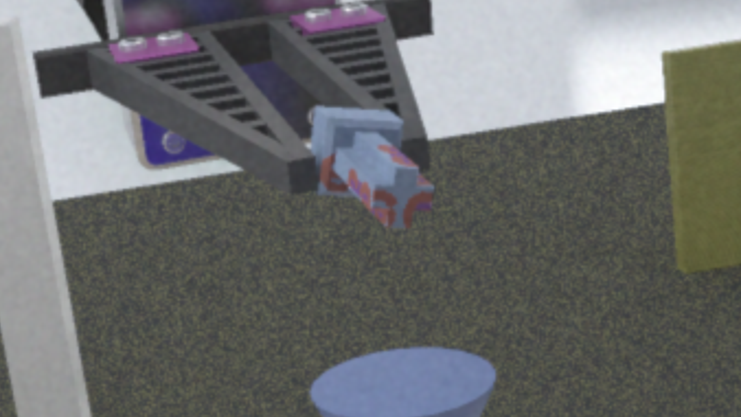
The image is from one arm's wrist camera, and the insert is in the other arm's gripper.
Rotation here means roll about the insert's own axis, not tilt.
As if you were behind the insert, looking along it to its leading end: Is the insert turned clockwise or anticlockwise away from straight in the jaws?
anticlockwise

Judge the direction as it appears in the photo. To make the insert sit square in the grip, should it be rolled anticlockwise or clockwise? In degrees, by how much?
anticlockwise, 13°

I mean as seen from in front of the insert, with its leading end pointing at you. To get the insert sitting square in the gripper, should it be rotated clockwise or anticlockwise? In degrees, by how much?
anticlockwise, 13°
